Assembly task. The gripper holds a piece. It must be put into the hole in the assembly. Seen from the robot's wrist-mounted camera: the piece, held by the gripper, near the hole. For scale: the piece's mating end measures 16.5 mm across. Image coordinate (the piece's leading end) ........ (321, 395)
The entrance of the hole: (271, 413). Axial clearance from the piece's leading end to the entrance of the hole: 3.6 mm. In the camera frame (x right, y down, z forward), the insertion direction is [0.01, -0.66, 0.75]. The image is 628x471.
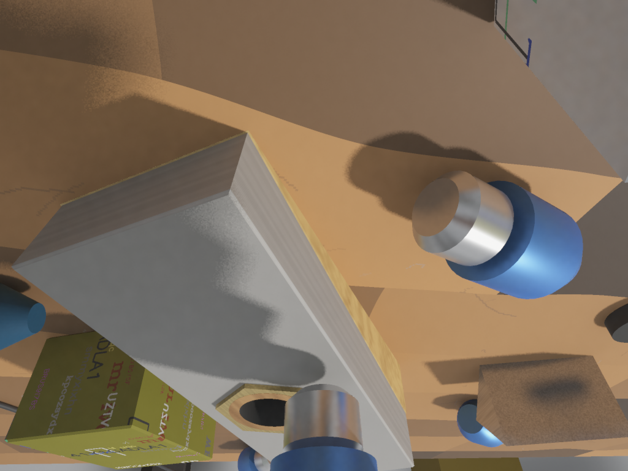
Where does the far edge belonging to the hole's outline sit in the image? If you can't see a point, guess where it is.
(271, 426)
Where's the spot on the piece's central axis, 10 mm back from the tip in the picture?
(323, 443)
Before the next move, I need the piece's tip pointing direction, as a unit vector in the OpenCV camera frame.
[-0.01, -0.68, 0.73]
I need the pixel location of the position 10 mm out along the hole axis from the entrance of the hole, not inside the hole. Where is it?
(267, 454)
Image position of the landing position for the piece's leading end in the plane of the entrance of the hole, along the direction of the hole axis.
(321, 380)
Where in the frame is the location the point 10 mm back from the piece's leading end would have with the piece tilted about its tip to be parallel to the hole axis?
(322, 442)
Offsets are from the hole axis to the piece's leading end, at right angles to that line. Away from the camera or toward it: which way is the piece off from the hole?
toward
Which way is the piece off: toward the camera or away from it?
Toward the camera, 18.4 mm.
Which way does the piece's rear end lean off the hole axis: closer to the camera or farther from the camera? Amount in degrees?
Farther, 2°
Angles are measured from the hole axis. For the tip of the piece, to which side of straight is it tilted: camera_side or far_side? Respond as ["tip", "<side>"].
["tip", "camera_side"]
